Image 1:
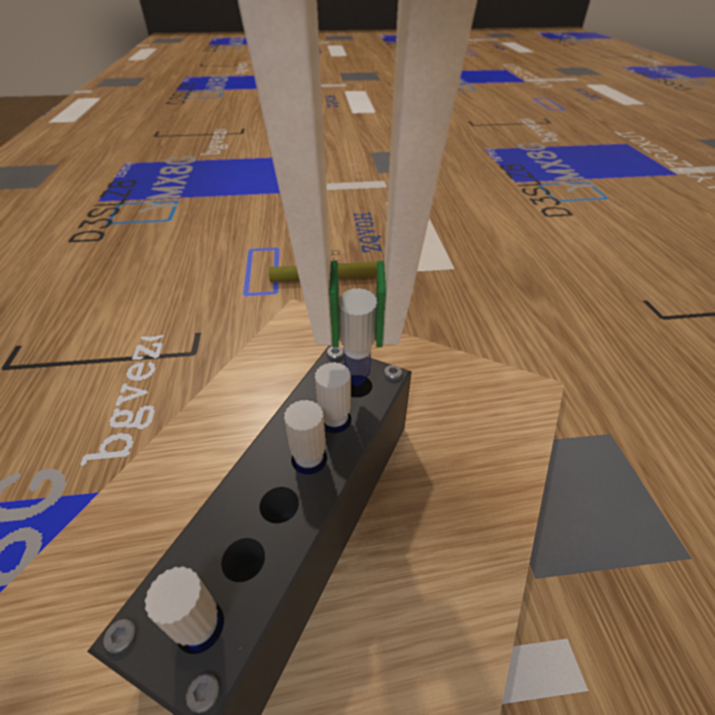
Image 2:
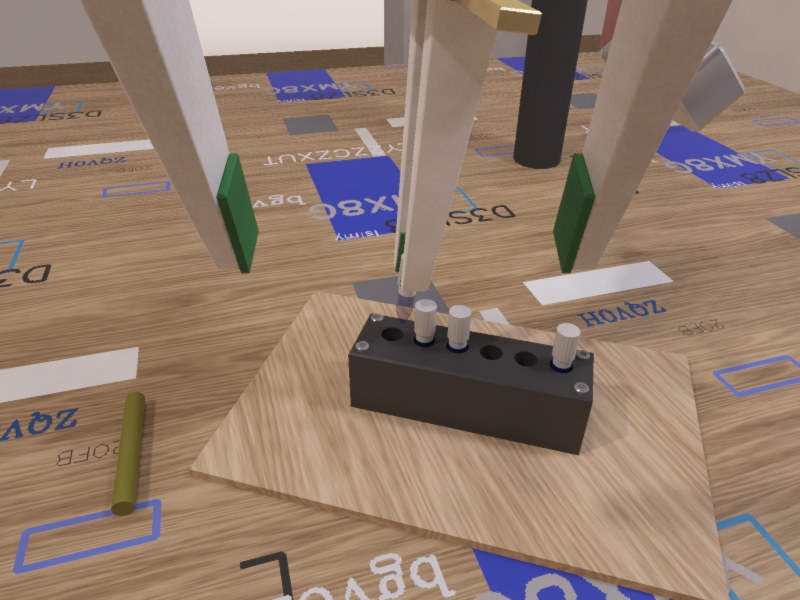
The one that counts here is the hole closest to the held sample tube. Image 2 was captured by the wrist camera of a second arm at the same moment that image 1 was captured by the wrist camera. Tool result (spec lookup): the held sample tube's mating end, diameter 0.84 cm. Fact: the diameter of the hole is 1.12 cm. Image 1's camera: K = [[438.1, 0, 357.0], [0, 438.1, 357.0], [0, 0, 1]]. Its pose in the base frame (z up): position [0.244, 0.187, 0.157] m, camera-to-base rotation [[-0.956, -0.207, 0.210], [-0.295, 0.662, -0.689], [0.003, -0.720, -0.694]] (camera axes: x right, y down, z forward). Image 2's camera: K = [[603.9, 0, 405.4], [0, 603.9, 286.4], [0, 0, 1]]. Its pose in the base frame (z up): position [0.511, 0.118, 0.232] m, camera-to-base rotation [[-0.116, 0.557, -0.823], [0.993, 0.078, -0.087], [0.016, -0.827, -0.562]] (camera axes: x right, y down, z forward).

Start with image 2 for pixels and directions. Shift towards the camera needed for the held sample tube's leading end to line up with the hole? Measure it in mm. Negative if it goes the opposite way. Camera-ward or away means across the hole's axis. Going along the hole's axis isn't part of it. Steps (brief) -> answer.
Image 2: tip at x=402, y=322, hole at x=392, y=334
Image 1: tip at x=357, y=383, hole at x=357, y=385
Let g be the gap along the axis, d the offset away from image 2's camera, and s the offset to the right in image 2
s ≈ 4.9 mm
In image 2 it looks 5.8 mm out along the axis: 0.78 g + 0.62 d - 0.01 s = 5.8
In image 1 it looks 0.2 mm across the axis (right is positive): 0.98 d - 0.17 s = 0.2
Solving: g = 6.7 mm, d = 1.1 mm
Final answer: 1.1

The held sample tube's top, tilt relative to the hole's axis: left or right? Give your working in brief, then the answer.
Tip at x=402, y=322
10 mm back along its center line: x=404, y=306
If it were straight, that would be at x=402, y=306
The difference has a component of 2.4 px right
At about 2.04 px/mm, that's 2.4 / 2.04 = 1.2 mm
Its top leans asin(1.2 / 10) = 7° that way, so its tip points left
Final answer: Right

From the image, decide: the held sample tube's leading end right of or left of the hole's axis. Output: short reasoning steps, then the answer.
Tip at x=402, y=322, hole at x=392, y=334
Gap along the axis ≈ 6.6 mm
Pushed straight in, it lands at x=401, y=333
Its miss has a component of 9.6 px right
Scale that way ≈ 1.98 px/mm
Offset = 9.6 / 1.98 = 4.8 mm
Final answer: Right
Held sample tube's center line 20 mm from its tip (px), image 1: x=357, y=344
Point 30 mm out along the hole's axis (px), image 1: x=357, y=320
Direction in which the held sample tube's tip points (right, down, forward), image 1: [0.00, 0.63, 0.78]
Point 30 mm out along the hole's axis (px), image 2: x=392, y=284
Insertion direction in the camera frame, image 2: [-0.02, 0.83, 0.56]
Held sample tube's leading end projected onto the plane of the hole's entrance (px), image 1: x=357, y=396

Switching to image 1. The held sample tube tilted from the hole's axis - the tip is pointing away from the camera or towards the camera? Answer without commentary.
Away
